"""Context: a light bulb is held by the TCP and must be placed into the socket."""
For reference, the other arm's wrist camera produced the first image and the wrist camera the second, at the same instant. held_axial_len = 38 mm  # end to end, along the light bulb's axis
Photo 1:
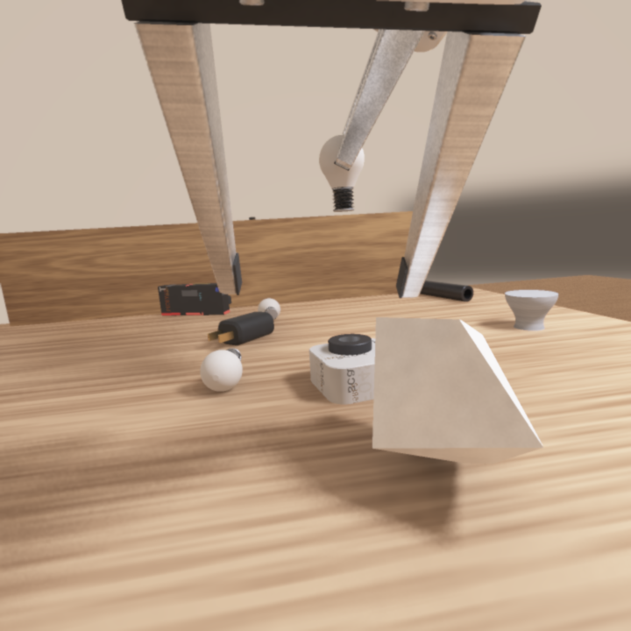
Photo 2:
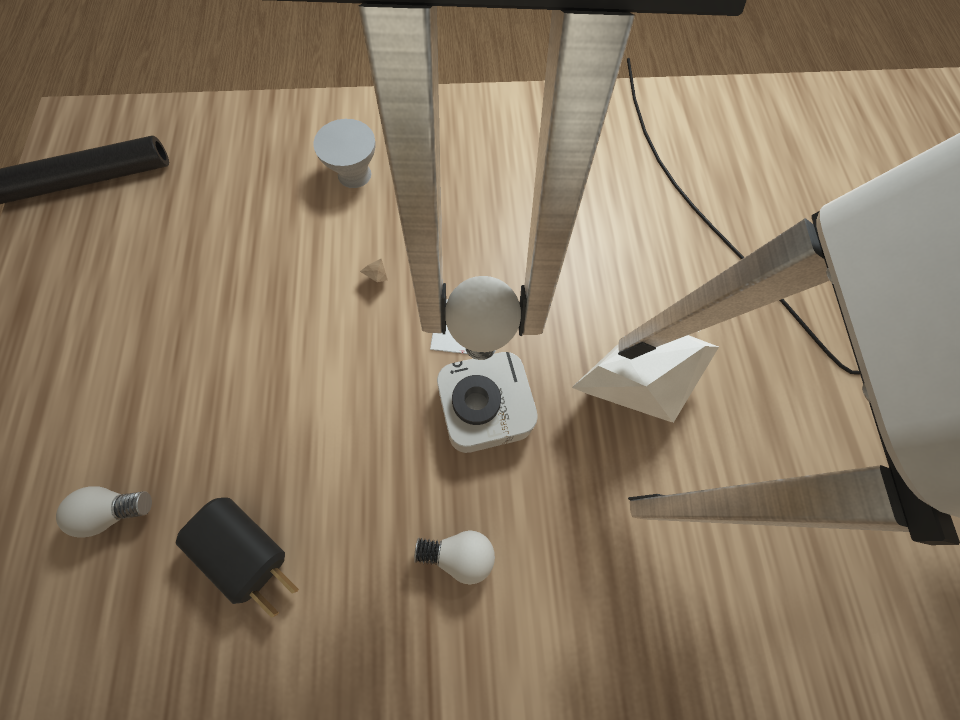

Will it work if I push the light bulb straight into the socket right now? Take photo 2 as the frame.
Yes. It's lined up and straight, so push it straight in.
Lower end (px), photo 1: (343, 211)
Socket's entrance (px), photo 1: (349, 339)
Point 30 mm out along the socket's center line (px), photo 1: (347, 287)
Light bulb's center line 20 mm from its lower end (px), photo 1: (342, 172)
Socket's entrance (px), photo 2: (476, 398)
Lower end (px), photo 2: (480, 345)
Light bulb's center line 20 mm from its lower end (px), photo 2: (482, 322)
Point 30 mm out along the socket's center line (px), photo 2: (477, 380)
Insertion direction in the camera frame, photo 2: [-0.02, 0.35, 0.94]
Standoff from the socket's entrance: 72 mm
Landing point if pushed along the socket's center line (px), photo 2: (476, 398)
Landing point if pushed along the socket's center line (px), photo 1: (349, 339)
